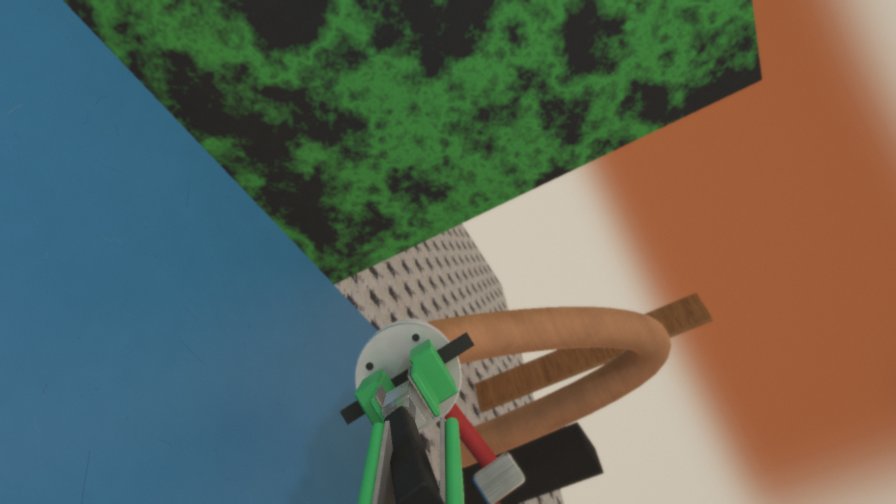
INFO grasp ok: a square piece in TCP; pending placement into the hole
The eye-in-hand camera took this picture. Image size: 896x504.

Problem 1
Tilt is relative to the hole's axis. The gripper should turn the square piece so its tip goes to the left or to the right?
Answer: So the tip goes to the right.
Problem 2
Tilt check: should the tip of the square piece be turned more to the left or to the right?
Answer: right
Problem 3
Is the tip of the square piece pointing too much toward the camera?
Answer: No
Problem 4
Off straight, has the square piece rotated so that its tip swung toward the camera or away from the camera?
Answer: Away from the camera
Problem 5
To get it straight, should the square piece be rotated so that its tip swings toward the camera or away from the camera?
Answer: Toward the camera
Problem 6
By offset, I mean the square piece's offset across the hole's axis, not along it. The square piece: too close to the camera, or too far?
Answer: Too close
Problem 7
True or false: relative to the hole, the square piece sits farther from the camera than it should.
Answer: False
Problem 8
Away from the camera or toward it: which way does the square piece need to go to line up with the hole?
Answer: away
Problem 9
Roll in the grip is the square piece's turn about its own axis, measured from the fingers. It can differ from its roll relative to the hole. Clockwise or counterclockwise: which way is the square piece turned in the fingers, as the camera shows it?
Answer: counterclockwise
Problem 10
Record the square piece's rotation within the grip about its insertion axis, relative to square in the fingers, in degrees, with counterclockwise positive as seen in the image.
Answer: +32°
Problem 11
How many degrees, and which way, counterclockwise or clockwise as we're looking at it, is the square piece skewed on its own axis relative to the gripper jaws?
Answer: 32 degrees counterclockwise
